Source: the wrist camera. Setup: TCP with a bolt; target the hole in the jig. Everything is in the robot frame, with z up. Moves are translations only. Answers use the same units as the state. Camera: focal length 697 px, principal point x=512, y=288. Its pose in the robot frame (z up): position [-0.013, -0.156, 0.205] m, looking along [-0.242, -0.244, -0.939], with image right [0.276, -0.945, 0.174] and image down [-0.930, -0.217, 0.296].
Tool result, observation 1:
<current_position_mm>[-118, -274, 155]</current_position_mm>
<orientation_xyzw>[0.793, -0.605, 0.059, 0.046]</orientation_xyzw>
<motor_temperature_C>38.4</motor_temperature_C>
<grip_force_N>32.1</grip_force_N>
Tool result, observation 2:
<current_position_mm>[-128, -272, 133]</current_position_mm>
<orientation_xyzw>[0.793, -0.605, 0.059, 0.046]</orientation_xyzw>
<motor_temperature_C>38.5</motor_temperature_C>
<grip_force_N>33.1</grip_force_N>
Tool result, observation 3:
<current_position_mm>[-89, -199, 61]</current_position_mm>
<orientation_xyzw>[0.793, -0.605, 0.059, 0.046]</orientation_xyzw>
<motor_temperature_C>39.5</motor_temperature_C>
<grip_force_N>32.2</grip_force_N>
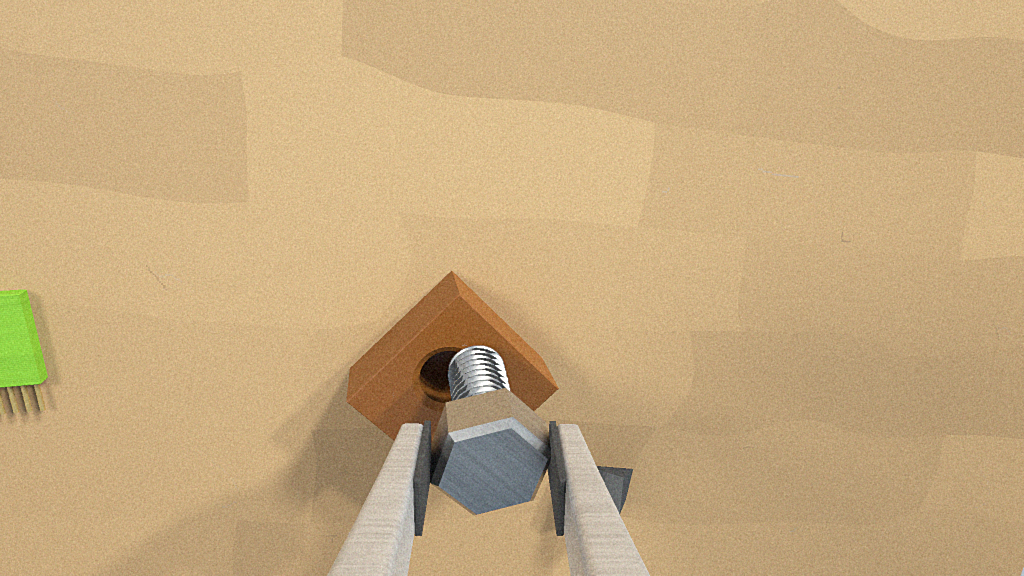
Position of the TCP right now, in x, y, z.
[-89, -199, 61]
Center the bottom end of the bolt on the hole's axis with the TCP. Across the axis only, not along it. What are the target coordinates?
[-96, -193, 61]
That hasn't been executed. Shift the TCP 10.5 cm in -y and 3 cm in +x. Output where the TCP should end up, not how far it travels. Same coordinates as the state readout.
[-59, -304, 61]
